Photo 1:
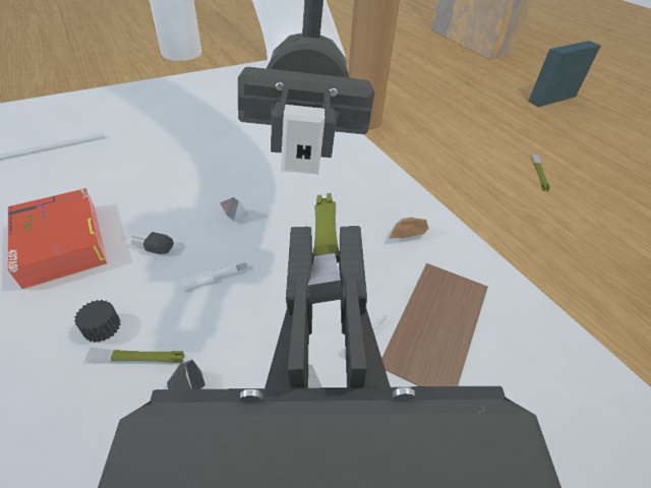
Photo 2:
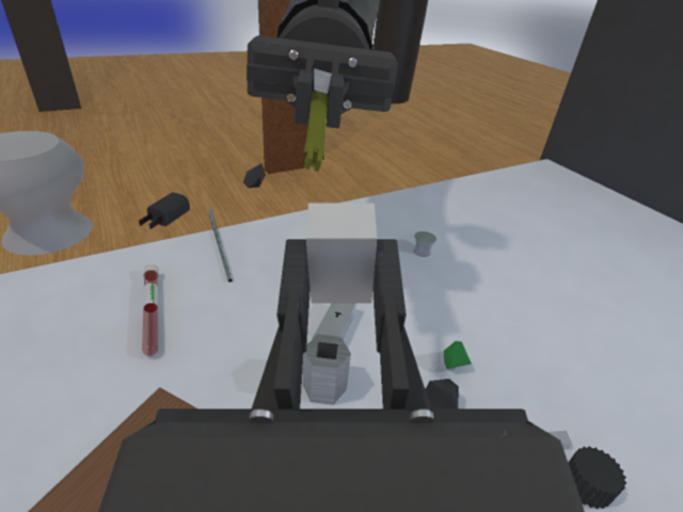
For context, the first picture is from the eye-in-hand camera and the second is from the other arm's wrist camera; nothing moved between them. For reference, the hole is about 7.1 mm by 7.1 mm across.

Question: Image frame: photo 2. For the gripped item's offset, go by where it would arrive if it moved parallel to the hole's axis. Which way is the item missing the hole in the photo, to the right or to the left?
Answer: It's missing it to the left.
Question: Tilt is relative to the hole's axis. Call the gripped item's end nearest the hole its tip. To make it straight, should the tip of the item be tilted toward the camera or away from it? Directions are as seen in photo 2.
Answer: The tip should be tilted 6° toward the camera.
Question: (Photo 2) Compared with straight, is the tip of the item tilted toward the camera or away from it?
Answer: The tip is tilted 6° away from the camera.
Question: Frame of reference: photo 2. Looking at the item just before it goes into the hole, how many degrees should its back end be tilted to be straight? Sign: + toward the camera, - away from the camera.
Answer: -6°
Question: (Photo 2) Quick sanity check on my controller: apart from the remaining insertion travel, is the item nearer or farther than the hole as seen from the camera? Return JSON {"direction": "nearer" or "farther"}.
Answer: {"direction": "farther"}
